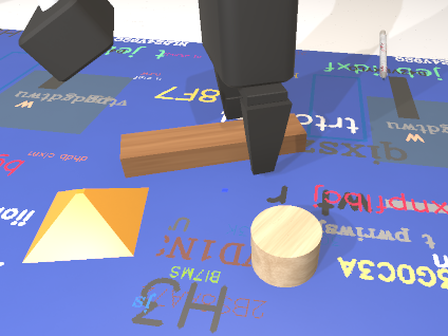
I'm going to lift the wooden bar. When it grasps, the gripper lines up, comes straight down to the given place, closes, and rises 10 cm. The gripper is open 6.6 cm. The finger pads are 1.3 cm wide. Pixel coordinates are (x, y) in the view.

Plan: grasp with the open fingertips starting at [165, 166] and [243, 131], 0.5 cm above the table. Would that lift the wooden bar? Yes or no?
No
